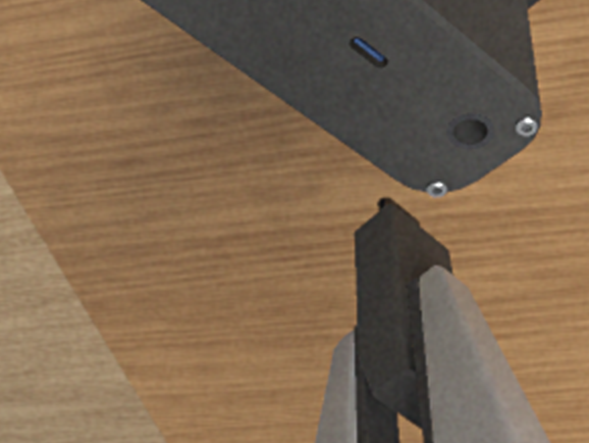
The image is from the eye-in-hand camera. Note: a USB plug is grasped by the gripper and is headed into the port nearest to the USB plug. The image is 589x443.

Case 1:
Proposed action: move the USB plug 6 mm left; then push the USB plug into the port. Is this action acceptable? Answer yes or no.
No. Swing the USB plug's back end 4° left and 11° to the far side, pivoting on its tip. Then make that move, and push it straight in.
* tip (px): [398, 213]
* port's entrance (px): [368, 52]
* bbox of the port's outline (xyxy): [349, 37, 388, 68]
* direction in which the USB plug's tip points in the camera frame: [-0.04, -0.54, 0.84]
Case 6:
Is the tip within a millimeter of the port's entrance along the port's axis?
no
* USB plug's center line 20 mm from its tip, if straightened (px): [396, 318]
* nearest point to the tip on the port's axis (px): [358, 209]
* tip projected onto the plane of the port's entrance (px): [402, 55]
